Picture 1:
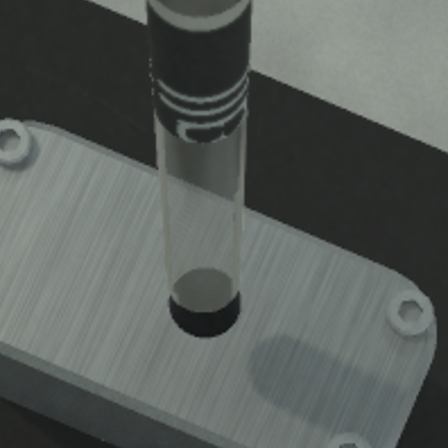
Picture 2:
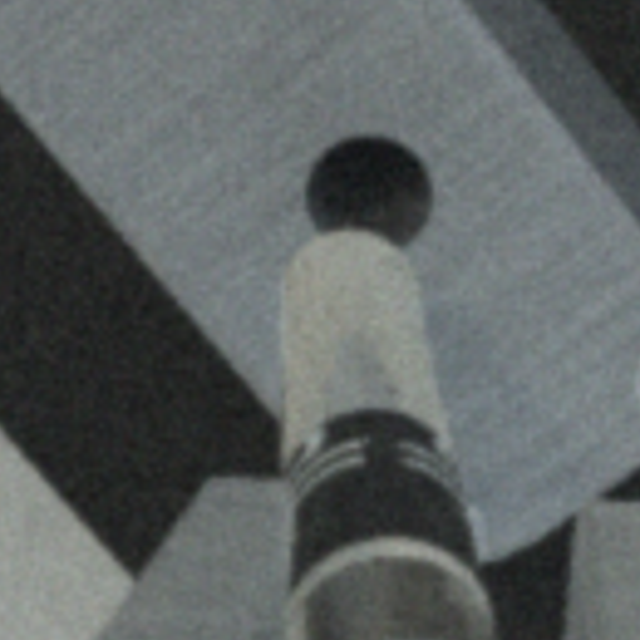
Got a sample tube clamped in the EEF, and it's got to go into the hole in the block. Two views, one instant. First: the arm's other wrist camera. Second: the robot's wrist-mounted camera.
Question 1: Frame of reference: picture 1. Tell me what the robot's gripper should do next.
Swing the sample tube's tail end 7 degrees down in the image, pivoting on its tip. Shift the sample tube 0.0018 m up in the image. Then slide it straight in.
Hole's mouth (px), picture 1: (205, 302)
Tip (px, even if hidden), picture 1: (203, 280)
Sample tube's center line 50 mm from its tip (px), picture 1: (200, 81)
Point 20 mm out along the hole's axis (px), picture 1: (202, 261)
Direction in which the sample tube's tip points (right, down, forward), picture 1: [-0.05, 0.26, 0.96]
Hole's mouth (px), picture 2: (369, 196)
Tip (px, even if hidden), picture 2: (348, 292)
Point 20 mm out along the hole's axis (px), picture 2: (357, 281)
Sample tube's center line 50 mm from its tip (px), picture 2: (373, 518)
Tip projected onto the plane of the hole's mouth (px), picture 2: (359, 216)
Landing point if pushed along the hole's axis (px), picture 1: (205, 315)
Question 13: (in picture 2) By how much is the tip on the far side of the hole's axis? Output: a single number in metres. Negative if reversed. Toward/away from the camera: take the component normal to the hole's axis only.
0.0017
